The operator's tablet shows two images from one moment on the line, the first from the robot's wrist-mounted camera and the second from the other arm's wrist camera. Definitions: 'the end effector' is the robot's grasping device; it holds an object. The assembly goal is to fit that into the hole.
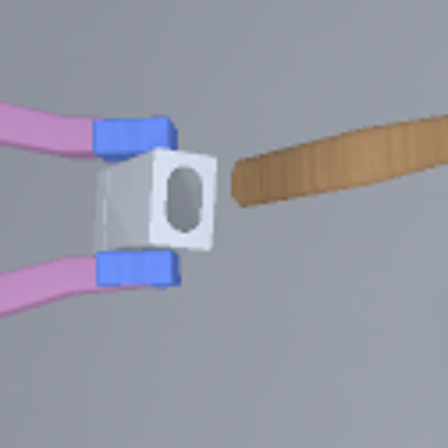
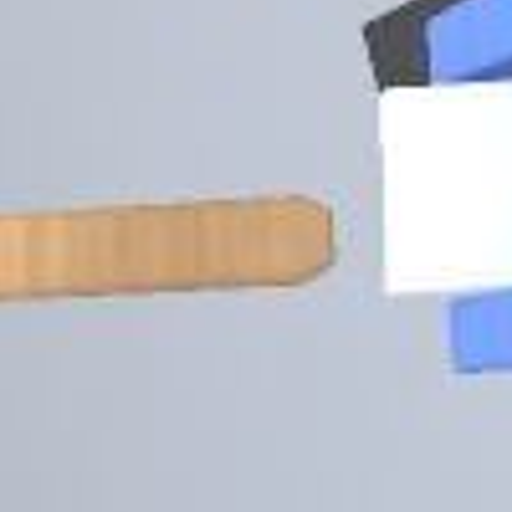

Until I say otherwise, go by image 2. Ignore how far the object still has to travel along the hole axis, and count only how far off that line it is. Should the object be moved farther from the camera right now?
No
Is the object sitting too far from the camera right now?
Yes
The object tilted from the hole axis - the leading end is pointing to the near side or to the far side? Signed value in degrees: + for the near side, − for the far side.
3
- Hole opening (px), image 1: (184, 199)
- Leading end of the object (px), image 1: (235, 185)
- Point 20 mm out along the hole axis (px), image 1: (216, 191)
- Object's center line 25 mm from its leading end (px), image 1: (286, 174)
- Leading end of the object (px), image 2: (332, 238)
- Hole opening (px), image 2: (386, 197)
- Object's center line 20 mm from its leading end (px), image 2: (185, 247)
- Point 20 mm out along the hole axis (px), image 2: (226, 207)
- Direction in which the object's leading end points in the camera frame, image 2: [0.97, -0.02, -0.23]
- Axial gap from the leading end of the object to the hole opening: 7.5 mm
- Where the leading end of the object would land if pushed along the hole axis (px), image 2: (389, 235)
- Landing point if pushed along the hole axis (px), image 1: (223, 188)
